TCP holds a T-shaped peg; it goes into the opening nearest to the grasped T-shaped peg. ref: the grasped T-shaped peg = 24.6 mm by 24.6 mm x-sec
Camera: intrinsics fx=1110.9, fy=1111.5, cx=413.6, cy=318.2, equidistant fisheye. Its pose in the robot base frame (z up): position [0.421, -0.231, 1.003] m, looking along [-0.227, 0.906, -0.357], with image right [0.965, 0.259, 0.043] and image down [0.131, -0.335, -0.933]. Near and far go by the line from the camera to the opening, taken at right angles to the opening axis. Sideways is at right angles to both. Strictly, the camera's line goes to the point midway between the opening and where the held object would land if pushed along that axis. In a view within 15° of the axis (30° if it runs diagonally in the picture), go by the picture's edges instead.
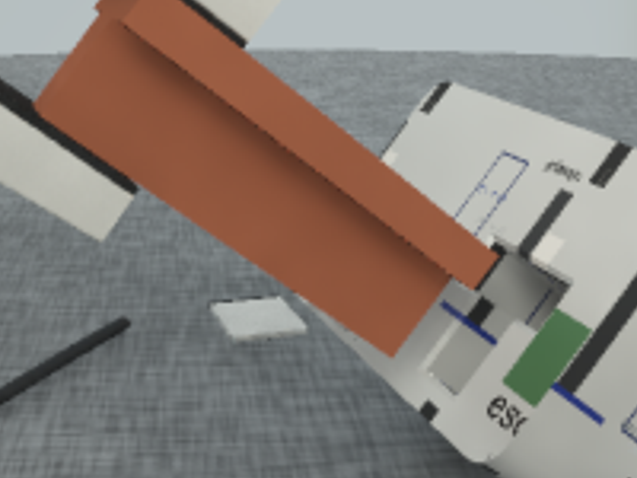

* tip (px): [422, 291]
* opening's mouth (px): [483, 320]
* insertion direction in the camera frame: [0.68, 0.49, 0.55]
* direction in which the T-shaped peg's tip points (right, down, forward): [0.68, 0.49, 0.55]
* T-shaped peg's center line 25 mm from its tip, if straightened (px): [318, 214]
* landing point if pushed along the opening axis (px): [471, 328]
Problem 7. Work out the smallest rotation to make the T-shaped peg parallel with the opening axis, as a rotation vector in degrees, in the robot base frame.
[0, 0, 0]
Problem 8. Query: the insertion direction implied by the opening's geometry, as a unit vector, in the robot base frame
[0.59, 0.51, -0.62]
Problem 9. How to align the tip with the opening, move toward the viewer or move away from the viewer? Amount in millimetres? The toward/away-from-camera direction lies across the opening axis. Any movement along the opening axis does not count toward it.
1 mm toward
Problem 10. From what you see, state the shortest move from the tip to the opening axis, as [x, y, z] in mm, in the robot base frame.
[1.9, 0.1, 1.9]
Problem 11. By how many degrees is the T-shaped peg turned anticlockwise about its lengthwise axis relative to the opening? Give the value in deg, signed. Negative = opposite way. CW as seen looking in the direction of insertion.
0
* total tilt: 0 degrees
